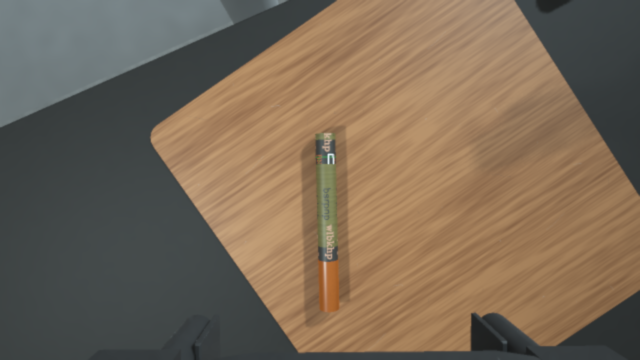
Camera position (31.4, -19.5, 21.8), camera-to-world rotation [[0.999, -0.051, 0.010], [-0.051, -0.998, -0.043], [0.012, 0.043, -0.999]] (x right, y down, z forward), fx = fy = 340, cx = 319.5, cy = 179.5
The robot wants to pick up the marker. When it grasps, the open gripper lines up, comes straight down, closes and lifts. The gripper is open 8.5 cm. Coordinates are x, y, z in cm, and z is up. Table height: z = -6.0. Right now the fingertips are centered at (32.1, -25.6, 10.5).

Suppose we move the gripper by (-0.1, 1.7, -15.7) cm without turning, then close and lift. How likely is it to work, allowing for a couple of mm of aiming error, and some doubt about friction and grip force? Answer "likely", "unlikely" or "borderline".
borderline
